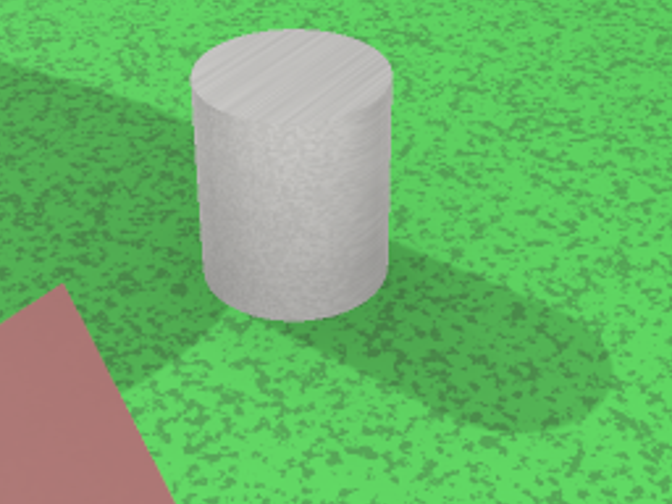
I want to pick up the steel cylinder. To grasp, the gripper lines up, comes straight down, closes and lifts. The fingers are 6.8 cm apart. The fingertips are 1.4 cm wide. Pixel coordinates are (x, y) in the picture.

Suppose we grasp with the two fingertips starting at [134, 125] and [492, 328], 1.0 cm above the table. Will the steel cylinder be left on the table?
No.
